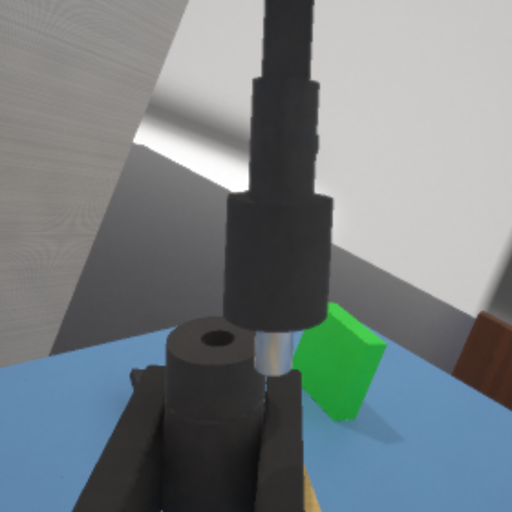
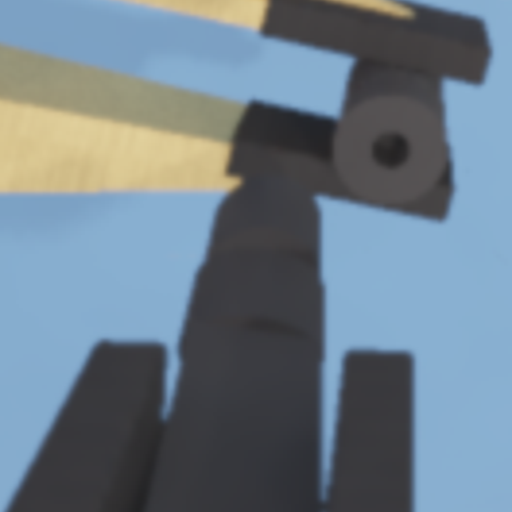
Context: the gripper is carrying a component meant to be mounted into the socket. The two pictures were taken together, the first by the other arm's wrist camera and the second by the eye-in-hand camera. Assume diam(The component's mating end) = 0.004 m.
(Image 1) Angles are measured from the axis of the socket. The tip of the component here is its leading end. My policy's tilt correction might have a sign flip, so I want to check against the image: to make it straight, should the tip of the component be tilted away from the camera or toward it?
The tip should be tilted away from the camera.
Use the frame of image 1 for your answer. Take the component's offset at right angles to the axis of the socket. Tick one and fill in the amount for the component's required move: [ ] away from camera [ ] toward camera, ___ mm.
Away from camera, 12 mm
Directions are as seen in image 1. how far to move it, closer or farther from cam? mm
farther, 12 mm
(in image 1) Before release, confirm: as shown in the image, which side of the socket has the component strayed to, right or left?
Right
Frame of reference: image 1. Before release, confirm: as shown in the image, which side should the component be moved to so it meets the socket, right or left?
Left
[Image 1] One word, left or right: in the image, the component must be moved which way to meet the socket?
left
